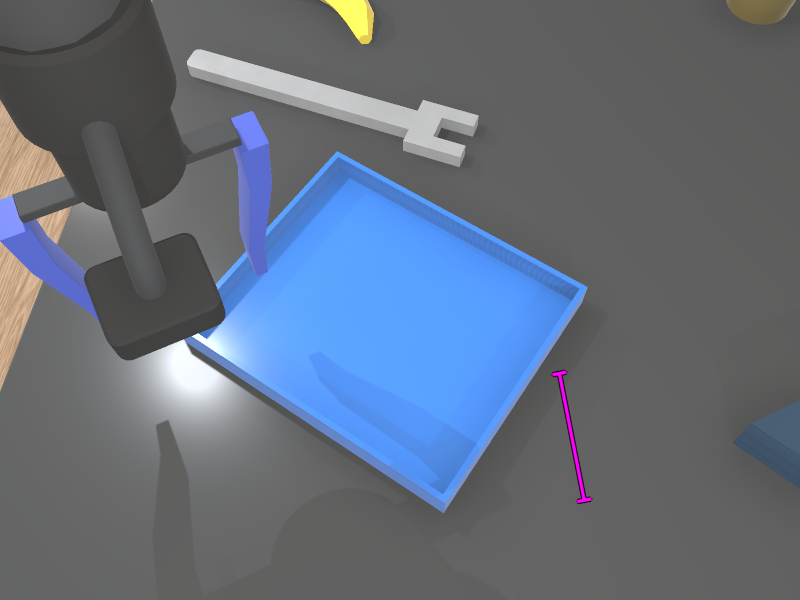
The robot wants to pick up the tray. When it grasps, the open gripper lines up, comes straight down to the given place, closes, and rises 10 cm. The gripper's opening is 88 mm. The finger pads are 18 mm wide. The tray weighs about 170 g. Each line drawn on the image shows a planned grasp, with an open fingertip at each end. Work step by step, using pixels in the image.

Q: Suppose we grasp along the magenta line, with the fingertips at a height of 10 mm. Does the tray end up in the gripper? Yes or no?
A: Open fingertips: (559, 373) and (584, 500)
Way in: clear.
Between the pads: nothing. They close 11 mm to the side of it.
Answer: No
